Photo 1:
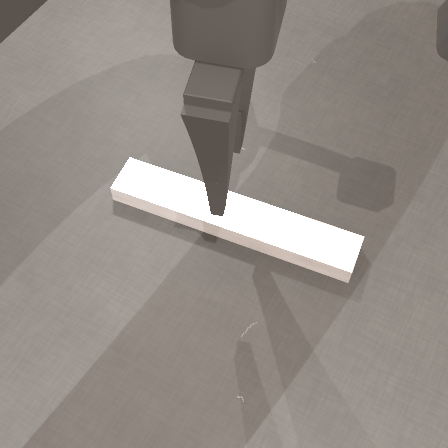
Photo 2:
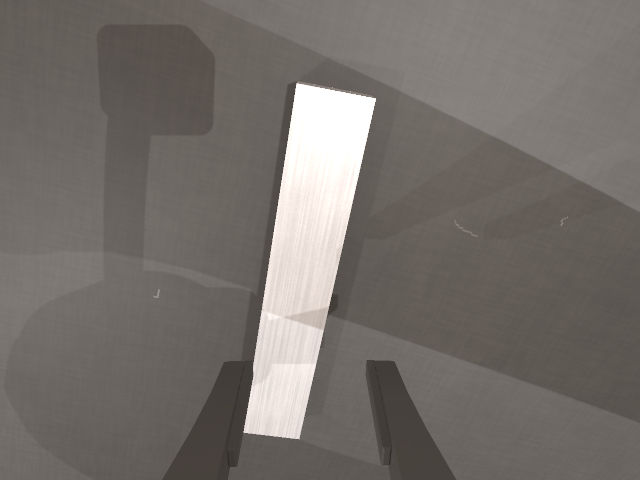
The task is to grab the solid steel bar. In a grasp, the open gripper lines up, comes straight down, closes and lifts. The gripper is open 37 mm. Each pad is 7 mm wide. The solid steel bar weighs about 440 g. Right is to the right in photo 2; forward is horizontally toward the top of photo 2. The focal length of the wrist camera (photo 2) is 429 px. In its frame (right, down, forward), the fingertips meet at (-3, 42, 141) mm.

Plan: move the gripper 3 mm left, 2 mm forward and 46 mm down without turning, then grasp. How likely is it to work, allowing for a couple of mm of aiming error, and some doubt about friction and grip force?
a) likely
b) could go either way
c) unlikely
b

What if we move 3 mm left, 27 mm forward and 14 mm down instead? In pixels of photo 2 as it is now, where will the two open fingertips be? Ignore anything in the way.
(242, 275) and (354, 275)

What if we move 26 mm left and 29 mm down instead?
(195, 318) and (291, 318)

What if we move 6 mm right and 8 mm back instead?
(272, 387) and (381, 386)

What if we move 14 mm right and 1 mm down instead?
(296, 364) and (407, 364)
